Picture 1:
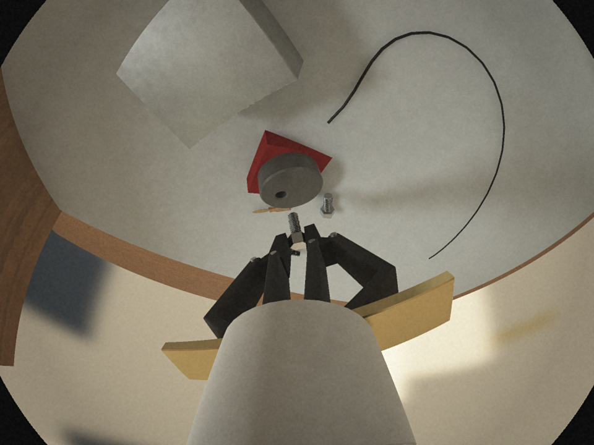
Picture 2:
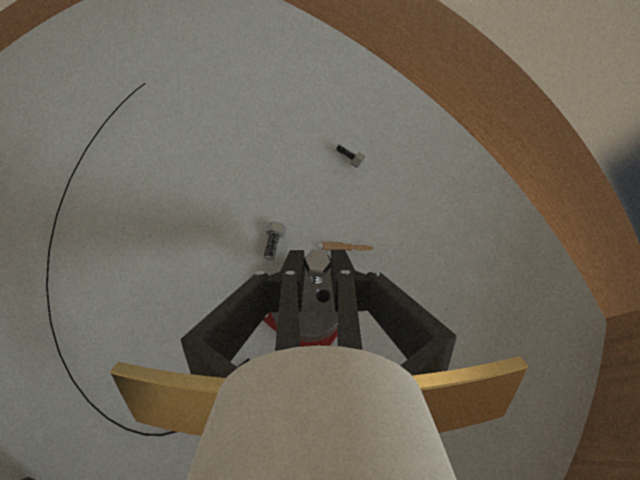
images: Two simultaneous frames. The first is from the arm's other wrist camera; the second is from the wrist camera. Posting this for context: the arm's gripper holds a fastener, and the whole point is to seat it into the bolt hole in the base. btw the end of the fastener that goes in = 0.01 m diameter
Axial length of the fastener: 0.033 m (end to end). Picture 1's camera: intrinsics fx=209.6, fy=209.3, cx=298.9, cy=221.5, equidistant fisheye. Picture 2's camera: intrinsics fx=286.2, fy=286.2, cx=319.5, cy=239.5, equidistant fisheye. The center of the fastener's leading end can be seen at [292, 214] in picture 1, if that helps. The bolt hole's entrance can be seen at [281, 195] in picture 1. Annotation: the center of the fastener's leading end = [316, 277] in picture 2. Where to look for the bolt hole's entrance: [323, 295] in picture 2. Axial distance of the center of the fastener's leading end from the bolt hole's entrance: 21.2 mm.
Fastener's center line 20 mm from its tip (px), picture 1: [296, 233]
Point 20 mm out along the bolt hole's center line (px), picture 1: [285, 212]
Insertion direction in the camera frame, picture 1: [-0.22, -0.86, 0.46]
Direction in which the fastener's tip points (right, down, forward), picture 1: [-0.19, -0.83, 0.52]
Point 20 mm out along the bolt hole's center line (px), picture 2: [324, 285]
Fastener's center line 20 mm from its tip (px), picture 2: [317, 267]
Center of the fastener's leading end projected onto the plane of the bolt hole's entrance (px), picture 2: [315, 288]
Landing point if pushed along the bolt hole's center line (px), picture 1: [288, 196]
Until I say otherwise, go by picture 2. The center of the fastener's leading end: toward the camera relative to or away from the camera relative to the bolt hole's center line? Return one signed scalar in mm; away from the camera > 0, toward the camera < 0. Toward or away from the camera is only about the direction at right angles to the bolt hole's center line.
5.3
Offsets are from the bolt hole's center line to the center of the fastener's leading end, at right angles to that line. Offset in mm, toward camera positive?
-5.3 mm
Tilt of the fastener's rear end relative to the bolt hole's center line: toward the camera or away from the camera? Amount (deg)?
Toward, 4 degrees
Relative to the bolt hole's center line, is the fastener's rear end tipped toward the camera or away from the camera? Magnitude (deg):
Toward, 4 degrees
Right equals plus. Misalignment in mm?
-6.2 mm
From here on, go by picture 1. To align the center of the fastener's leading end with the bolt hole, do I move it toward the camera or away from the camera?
Toward
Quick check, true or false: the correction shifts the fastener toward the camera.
True
